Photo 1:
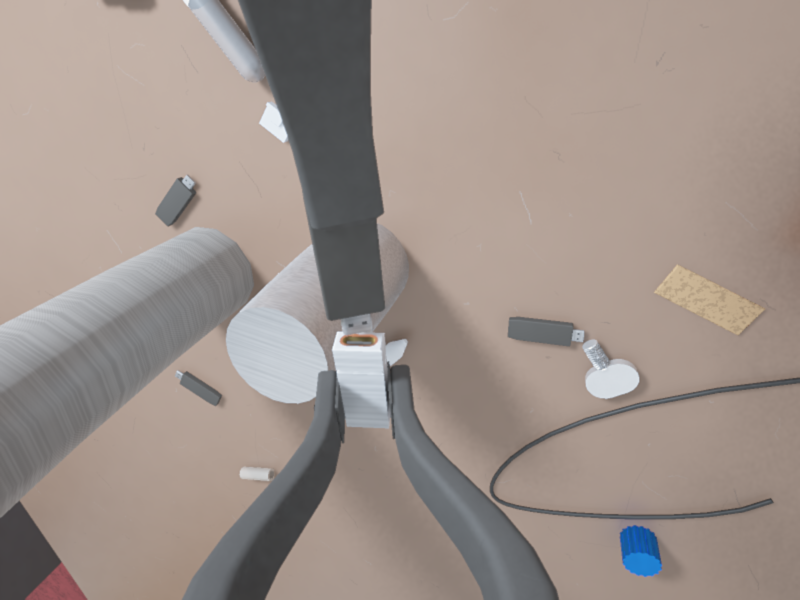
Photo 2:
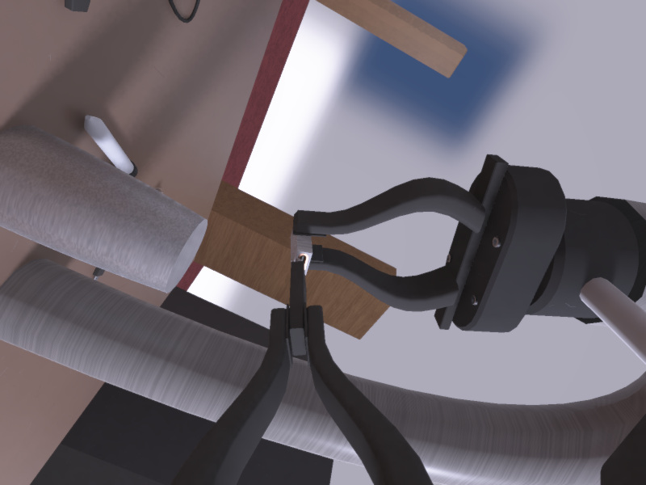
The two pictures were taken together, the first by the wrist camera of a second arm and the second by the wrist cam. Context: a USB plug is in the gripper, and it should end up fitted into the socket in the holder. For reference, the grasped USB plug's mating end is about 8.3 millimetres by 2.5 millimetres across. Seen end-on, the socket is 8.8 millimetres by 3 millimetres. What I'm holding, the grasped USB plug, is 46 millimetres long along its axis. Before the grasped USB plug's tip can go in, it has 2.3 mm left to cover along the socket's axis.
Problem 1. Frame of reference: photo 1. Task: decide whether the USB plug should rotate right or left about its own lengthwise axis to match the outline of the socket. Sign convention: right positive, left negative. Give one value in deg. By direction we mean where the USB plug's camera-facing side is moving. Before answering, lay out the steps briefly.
Across its tip, its midline runs from [343, 333] to [373, 327]
Matched to the socket, that would run from [343, 330] to [373, 331]
So it's rolled about 18° right
Final answer: -18
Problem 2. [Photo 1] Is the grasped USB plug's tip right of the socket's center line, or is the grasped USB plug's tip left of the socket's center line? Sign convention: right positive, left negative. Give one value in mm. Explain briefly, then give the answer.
Tip at [358, 330], socket at [358, 340]
Gap along the axis ≈ 2.3 mm
Pushed straight in, it lands at [359, 337]
Its miss has a component of 1.0 px right
Scale that way ≈ 3.74 px/mm
Offset = 1.0 / 3.74 = 0.3 mm
Final answer: +0.3
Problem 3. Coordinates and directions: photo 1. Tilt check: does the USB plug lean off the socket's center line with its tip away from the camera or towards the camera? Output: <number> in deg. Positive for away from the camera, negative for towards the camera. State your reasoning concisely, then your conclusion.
If it were straight, the USB plug would be seen about 48° from end-on
It's seen about 50° from end-on
Its back end leans 50 - 48 = 2° away from the camera, so its tip points towards the camera
Final answer: -2
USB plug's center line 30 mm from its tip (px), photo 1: [343, 231]
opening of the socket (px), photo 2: [301, 263]
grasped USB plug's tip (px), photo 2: [298, 265]
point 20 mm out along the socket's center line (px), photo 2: [303, 290]
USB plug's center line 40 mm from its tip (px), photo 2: [298, 329]
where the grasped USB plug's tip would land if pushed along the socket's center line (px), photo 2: [298, 262]
